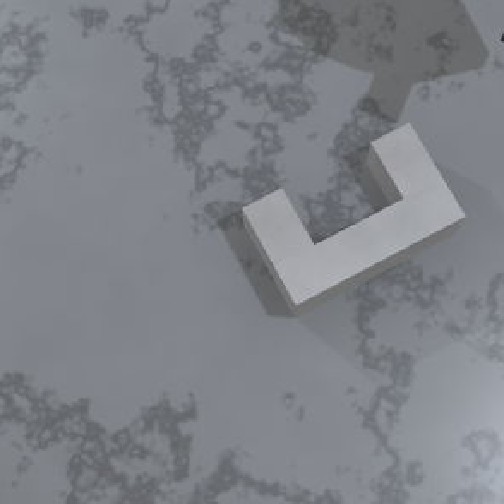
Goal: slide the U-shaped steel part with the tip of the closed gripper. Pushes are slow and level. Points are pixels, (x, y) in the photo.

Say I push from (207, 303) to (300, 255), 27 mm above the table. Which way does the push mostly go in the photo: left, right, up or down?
right

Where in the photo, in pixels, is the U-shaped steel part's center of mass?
(356, 229)

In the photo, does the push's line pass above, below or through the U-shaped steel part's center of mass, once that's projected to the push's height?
Through it

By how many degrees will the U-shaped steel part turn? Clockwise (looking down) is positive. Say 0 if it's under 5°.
0
